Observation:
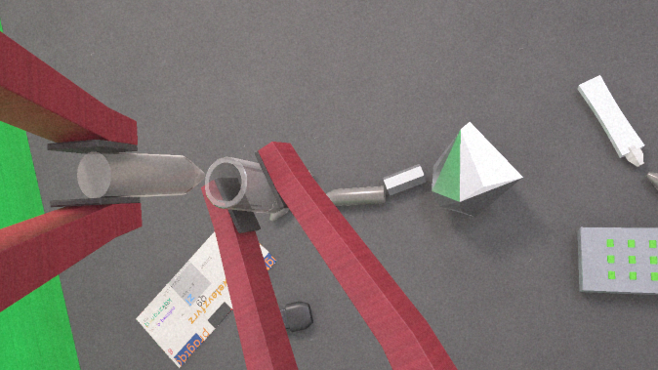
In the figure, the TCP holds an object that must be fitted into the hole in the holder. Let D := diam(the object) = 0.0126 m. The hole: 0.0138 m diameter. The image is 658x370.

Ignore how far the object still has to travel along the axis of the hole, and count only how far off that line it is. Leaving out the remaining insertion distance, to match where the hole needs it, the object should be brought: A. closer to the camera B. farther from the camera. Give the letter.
A
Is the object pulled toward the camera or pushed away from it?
pushed
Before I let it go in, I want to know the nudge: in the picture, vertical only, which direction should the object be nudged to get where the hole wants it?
Down
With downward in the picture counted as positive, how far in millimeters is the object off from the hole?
-1.1 mm
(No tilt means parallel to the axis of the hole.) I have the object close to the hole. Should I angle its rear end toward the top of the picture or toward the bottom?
Top
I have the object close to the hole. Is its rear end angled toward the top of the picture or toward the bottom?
Bottom
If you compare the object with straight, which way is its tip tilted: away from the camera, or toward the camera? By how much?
Away from the camera, 1.8 degrees
